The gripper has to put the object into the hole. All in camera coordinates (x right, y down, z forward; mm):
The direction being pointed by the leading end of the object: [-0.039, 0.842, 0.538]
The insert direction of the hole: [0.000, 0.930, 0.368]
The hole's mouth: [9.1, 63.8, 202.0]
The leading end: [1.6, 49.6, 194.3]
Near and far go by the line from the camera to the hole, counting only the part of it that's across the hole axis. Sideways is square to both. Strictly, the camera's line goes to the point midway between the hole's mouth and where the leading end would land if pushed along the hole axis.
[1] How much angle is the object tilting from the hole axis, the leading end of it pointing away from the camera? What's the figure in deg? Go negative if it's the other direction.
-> 11

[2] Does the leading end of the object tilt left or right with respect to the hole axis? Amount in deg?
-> 3 degrees left

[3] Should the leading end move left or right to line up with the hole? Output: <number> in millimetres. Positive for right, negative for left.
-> 7.4

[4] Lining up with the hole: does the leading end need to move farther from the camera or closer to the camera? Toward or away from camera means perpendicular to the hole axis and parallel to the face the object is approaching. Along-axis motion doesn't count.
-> Farther
